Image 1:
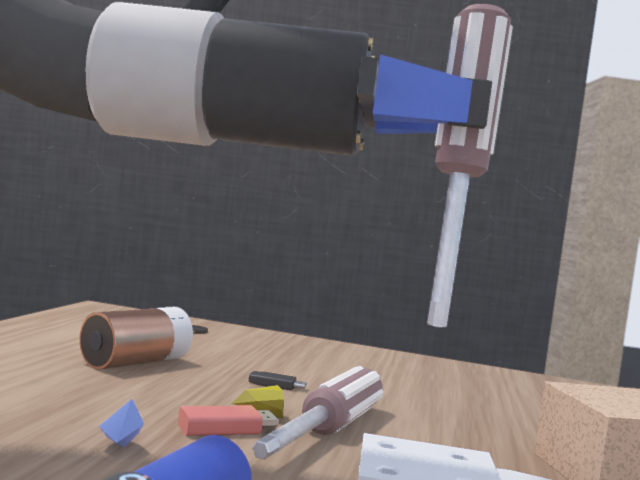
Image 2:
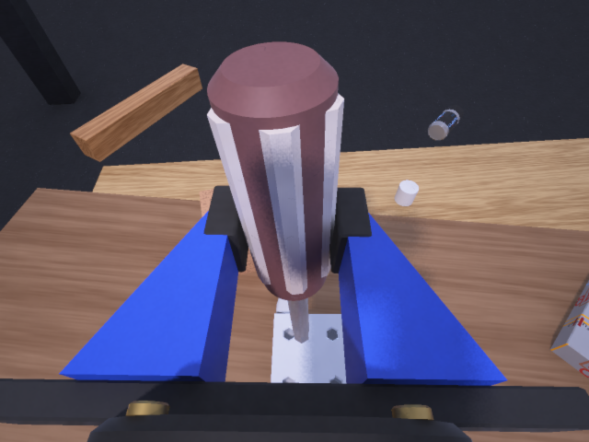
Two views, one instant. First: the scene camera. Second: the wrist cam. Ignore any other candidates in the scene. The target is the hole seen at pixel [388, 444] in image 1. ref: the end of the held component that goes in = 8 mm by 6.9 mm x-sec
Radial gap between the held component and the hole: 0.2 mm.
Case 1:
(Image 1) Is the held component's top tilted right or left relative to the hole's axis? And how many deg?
right, 1°
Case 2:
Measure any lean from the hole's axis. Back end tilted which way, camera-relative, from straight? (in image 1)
Away from the camera.
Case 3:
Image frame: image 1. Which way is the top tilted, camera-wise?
Away from the camera.
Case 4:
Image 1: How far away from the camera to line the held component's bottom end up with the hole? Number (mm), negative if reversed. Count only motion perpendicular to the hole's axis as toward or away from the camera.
6.4
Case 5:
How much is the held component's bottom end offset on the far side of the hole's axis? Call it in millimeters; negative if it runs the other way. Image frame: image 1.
-6.4
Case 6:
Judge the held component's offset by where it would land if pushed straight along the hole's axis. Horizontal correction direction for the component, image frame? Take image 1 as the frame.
left
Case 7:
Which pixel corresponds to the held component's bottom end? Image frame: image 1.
[436, 325]
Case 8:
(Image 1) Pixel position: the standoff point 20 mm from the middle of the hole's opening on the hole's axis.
[394, 399]
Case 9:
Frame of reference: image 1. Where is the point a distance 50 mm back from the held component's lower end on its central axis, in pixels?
[455, 207]
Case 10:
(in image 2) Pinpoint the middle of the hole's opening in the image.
[288, 383]
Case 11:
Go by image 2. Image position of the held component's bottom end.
[301, 335]
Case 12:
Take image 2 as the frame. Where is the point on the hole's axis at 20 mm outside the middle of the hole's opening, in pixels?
[287, 377]
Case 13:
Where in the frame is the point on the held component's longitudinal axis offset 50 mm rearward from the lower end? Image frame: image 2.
[296, 292]
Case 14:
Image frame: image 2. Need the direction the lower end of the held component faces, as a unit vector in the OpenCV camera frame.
[0.06, 0.62, 0.78]
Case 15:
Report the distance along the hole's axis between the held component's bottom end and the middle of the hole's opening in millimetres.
55.3 mm
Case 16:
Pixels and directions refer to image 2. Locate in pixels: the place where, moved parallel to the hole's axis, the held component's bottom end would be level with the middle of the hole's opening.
[299, 361]
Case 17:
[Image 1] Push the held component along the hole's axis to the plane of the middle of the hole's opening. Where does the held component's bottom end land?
[419, 455]
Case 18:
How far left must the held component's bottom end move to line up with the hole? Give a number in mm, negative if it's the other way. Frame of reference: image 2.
7.3
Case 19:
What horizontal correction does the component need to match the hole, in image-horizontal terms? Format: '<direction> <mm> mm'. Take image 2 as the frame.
left 7.3 mm
